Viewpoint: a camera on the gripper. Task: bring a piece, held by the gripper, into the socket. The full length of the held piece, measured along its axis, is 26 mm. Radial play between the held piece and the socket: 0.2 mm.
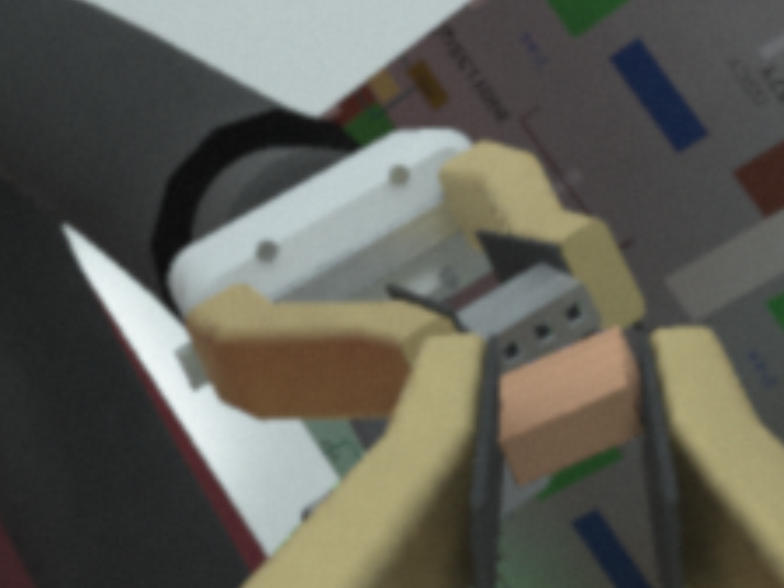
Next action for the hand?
Tilt the piece's rear end 14° to the right and 11° toward the top of the picture, pivoting on its tip. Twist it 3° anticlockwise, as seen from its rear end. Then guide it straight in.
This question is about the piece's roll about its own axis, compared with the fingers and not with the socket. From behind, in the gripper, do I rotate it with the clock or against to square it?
with
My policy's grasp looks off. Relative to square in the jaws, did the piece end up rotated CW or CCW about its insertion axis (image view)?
CCW
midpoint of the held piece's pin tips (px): [568, 350]
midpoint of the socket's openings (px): [543, 332]
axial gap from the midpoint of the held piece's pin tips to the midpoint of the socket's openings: 14 mm
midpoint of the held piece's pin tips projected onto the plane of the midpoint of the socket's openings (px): [543, 332]
